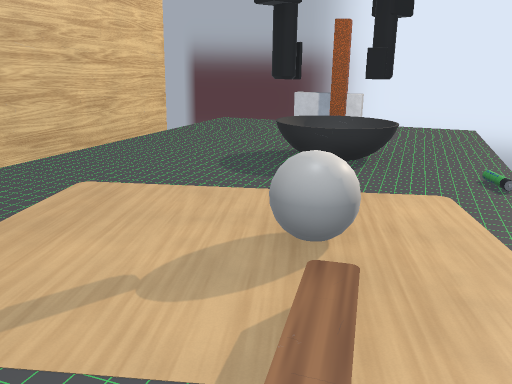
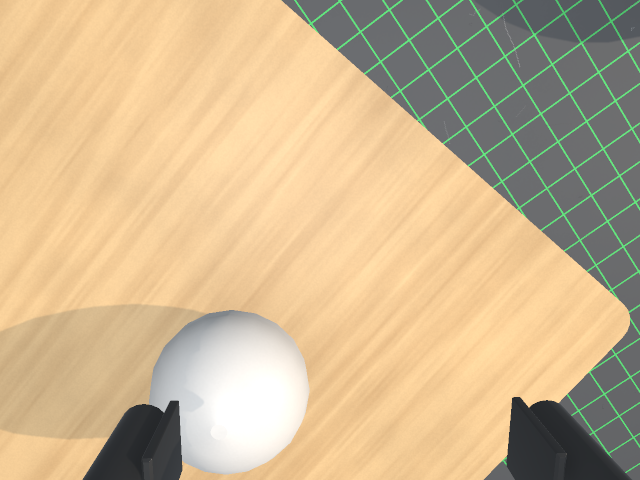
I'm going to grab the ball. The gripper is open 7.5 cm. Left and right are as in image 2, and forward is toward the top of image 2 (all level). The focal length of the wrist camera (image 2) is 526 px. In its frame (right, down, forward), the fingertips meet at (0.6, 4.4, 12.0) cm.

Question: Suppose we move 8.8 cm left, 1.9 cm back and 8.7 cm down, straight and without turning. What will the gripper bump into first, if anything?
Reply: The ball

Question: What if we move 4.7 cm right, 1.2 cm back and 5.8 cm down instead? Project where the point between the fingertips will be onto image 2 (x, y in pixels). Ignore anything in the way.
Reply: (469, 368)

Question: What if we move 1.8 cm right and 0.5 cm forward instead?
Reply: (425, 410)

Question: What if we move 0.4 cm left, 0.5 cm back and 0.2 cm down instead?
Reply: (329, 448)

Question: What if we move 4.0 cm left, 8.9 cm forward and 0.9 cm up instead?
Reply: (126, 6)

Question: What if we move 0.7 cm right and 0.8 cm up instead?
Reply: (380, 454)

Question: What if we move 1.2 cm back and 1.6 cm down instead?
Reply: (342, 440)

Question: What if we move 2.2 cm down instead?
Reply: (339, 387)
